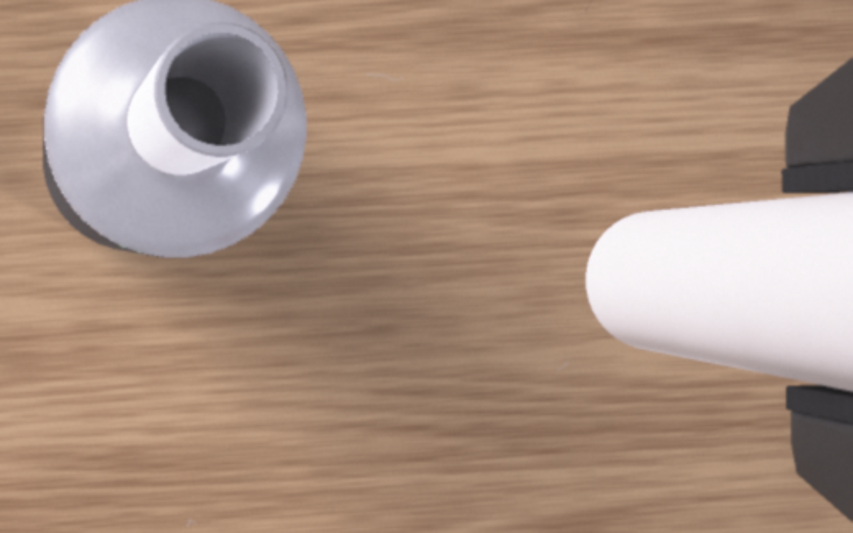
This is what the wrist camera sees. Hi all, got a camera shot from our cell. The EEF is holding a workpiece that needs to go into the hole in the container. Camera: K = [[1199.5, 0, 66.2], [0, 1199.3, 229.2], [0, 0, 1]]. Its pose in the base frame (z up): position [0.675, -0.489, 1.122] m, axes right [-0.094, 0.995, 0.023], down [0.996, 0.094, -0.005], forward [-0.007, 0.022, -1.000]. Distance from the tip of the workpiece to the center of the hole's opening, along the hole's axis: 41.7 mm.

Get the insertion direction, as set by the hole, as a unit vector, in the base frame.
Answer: [0.00, 0.00, -1.00]
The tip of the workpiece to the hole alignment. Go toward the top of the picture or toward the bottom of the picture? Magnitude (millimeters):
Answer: up, 22 mm
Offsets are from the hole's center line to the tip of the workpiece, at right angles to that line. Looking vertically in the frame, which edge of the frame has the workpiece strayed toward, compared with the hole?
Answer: The bottom edge
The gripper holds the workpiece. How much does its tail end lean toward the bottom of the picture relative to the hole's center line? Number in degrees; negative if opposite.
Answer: -1
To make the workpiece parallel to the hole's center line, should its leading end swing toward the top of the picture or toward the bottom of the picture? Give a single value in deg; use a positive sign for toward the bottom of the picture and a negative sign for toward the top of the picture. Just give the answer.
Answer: -1
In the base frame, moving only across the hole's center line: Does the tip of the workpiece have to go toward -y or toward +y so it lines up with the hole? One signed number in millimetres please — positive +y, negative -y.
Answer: -35
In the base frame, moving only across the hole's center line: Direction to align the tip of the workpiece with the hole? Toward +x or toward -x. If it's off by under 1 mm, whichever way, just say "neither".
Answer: -x
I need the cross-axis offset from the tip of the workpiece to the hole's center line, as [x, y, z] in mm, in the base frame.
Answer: [-19.1, -34.7, 0.0]
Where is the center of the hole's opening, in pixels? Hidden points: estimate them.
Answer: [221, 89]
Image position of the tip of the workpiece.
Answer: [654, 280]
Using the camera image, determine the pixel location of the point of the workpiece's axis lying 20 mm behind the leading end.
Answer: [797, 288]
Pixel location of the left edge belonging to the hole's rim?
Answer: [164, 89]
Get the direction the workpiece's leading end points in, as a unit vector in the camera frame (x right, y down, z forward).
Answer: [-0.04, 0.02, 1.00]
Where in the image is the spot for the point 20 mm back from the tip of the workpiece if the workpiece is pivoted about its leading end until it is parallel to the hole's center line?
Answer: [794, 290]
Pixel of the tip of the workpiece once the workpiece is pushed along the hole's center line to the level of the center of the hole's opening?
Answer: [482, 268]
